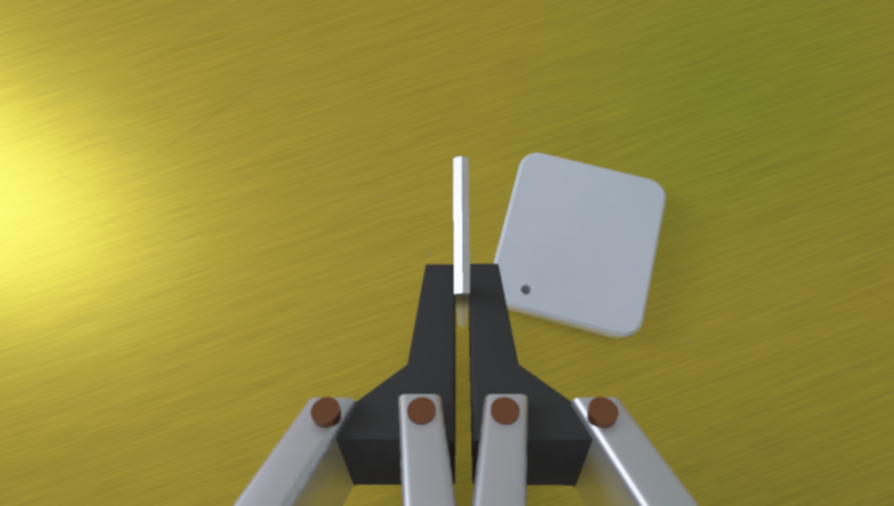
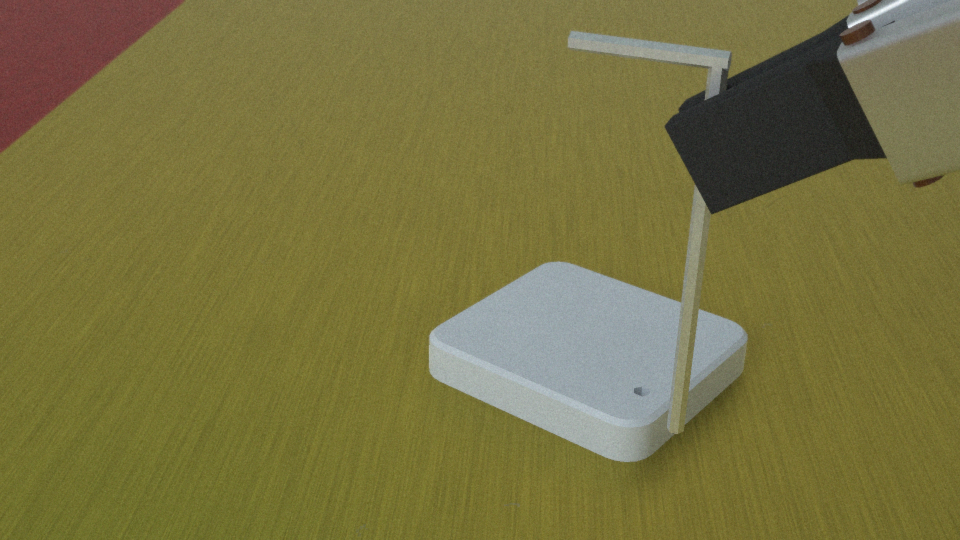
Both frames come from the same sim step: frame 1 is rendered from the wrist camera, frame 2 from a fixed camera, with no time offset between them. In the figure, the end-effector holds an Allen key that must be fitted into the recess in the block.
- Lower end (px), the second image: (675, 429)
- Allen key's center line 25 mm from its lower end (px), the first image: (462, 313)
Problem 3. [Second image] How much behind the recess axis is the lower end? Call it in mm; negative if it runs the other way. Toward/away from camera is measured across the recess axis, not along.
-24.7
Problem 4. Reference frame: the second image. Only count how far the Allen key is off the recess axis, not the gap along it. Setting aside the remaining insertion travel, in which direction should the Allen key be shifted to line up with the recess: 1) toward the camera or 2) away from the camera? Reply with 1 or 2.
2
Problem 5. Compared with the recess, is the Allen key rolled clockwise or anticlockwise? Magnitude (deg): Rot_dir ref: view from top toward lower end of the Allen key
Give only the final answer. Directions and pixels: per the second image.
15.6° anticlockwise
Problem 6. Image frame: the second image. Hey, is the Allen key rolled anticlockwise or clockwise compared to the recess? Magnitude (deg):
15.6° anticlockwise
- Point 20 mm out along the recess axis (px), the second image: (650, 310)
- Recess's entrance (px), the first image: (525, 289)
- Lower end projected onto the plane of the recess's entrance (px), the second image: (671, 463)
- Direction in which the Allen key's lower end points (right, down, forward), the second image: [-0.02, 0.89, 0.46]
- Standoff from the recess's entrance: 8.0 mm
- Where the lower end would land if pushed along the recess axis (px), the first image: (462, 324)
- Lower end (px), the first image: (462, 322)
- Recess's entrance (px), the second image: (642, 391)
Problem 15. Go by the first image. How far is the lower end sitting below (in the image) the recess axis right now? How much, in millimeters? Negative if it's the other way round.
12.2
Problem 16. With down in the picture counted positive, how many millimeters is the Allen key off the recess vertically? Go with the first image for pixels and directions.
12.2 mm
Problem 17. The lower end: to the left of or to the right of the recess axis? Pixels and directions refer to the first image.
Left
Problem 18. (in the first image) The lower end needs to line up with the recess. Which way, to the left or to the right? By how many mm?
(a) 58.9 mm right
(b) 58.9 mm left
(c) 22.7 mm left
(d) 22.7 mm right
d
